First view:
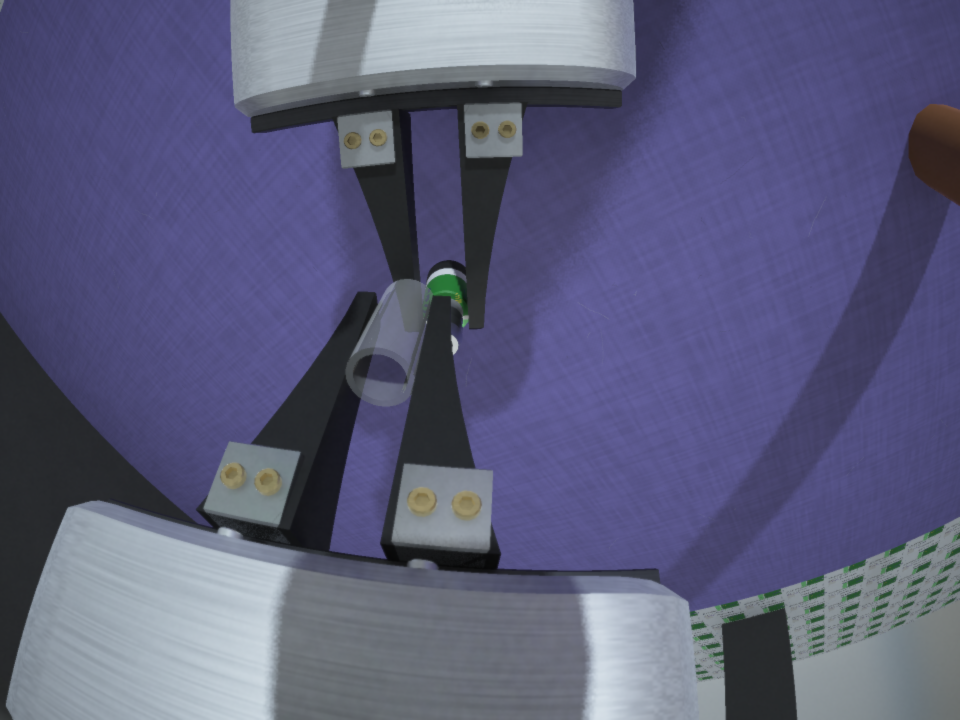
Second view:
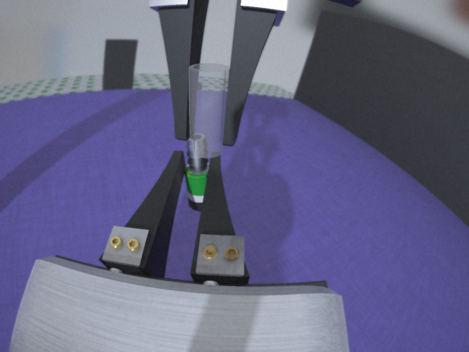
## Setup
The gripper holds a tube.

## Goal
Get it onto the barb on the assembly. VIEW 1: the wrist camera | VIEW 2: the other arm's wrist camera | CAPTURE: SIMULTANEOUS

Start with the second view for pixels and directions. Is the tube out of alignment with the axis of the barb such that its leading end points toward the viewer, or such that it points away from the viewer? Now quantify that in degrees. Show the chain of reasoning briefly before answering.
If it were straight, the tube would be seen about 61° from end-on
It's seen about 57° from end-on
Its back end leans 61 - 57 = 4° toward the viewer, so its leading end points away from the viewer
Final answer: Away, 4 degrees
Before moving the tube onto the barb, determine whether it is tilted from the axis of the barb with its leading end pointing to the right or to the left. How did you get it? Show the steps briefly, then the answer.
Leading end at [207, 148]
30 mm back along its center line: [208, 90]
If it were straight, that would be at [205, 89]
The difference has a component of 3.3 px to the right
At about 2.29 px/mm, that's 3.3 / 2.29 = 1.4 mm
Its back end leans asin(1.4 / 30) = 3° that way, so its leading end points to the left
Final answer: Left
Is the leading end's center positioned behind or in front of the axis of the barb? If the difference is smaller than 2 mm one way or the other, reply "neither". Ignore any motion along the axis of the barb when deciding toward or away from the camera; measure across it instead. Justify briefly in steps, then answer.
The second view: leading end at [207, 148], barb at [196, 137]
The first view: leading end at [409, 303], barb at [443, 345]
Let g be the gap along the axis, d the offset away from the second view's camera, and s the offset to the right in the second view
s ≈ 5.6 mm
In the second view it looks -6.1 mm out along the axis: 0.9 g + 0.44 d - 0.01 s = -6.1
In the first view it looks -12.1 mm out along the axis: 0.56 g + 0.78 d + 0.28 s = -12.1
Solving: g = 2.9 mm, d = -19.6 mm
Final answer: In front
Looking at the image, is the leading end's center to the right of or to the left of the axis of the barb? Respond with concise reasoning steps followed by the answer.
Leading end at [207, 148], barb at [196, 137]
Gap along the axis ≈ 2.7 mm
Pushed straight on, it lands at [207, 153]
Its miss has a component of 10.4 px to the right
Scale that way ≈ 1.84 px/mm
Offset = 10.4 / 1.84 = 5.7 mm
Final answer: Right
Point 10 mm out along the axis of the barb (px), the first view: [441, 362]
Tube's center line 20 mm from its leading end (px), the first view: [396, 335]
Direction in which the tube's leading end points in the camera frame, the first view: [0.03, -0.53, 0.85]
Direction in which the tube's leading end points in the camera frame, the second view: [-0.08, 0.78, 0.63]
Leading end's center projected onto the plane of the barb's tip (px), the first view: [410, 299]
